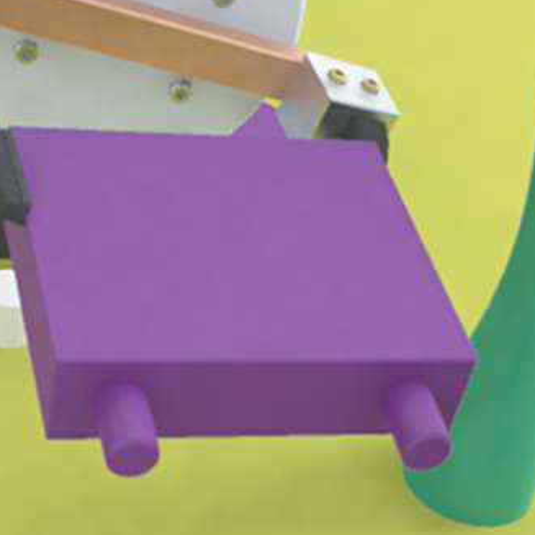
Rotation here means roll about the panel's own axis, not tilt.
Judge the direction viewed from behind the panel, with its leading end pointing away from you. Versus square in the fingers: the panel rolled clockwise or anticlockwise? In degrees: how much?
14° clockwise

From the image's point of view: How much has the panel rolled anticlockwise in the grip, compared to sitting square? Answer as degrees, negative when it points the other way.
14
